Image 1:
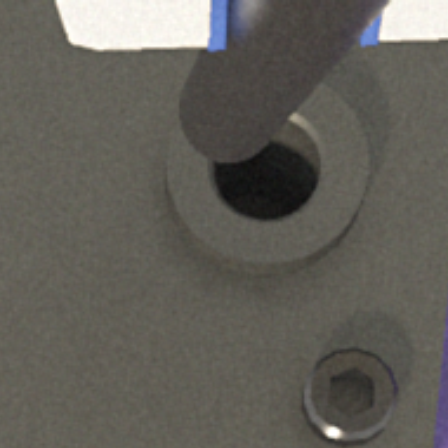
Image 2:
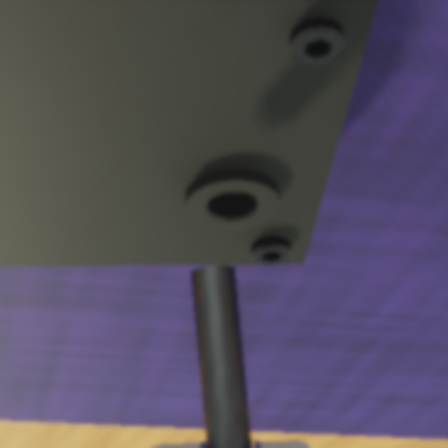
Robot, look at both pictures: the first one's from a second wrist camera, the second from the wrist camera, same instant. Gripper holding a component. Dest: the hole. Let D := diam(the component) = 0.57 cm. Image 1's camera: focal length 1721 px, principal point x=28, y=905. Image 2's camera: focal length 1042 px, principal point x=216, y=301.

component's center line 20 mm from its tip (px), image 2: x=227, y=428
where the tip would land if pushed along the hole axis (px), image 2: x=210, y=211
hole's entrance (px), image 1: x=267, y=164

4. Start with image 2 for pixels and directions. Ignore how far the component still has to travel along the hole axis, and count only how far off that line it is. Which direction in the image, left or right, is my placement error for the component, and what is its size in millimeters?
Left, 3.0 mm

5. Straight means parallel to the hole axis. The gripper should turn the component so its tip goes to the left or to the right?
So the tip goes to the right.

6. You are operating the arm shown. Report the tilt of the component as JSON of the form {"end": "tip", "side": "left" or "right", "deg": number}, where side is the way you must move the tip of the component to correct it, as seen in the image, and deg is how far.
{"end": "tip", "side": "right", "deg": 2}
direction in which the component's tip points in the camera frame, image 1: [0.00, -0.27, 0.96]
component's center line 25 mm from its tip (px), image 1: x=297, y=4

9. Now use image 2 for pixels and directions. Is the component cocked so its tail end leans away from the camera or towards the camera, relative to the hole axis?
away

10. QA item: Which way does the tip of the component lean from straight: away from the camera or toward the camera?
The tip leans 19° toward the camera.
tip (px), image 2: x=212, y=270
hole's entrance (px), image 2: x=232, y=206

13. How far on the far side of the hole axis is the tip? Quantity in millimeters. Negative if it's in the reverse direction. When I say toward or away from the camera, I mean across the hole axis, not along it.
1.0
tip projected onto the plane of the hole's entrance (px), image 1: x=218, y=180
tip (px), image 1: x=229, y=108
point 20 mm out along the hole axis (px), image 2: x=241, y=348
